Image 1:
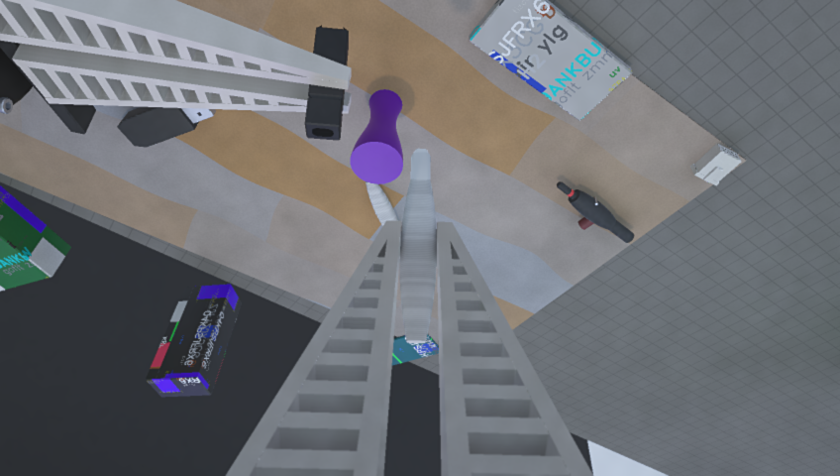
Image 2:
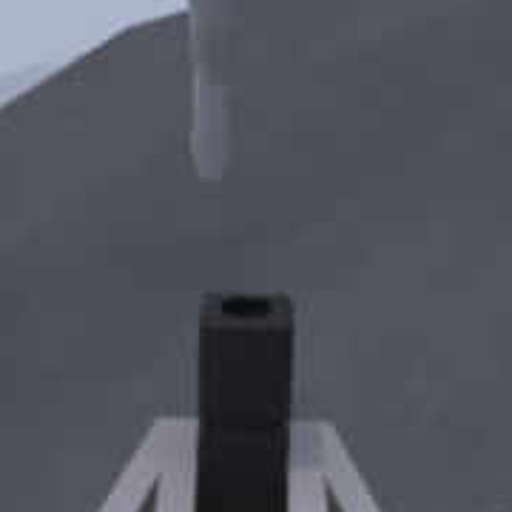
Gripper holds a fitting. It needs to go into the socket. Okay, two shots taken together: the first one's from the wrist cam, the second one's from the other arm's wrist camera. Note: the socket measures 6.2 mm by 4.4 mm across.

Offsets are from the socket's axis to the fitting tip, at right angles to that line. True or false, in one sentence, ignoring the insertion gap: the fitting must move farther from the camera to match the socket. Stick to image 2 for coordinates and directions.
False, it must not move farther from the camera.
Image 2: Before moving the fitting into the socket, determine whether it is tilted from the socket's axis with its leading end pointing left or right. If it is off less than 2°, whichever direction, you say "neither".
neither
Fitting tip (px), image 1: [421, 150]
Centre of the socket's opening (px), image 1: [322, 132]
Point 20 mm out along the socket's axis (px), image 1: [316, 194]
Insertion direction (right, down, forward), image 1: [0.02, -0.93, 0.38]
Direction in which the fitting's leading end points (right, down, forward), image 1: [0.02, -0.93, 0.38]
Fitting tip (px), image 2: [210, 176]
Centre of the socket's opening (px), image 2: [246, 307]
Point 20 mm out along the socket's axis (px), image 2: [252, 74]
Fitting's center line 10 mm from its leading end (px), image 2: [212, 77]
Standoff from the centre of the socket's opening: 5.9 mm
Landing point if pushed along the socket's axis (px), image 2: [209, 232]
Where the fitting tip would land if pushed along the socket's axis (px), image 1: [421, 132]
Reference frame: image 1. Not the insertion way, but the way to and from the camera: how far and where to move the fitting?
4.3 mm farther from the camera
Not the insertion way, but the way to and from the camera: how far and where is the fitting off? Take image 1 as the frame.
4.3 mm too close to the camera
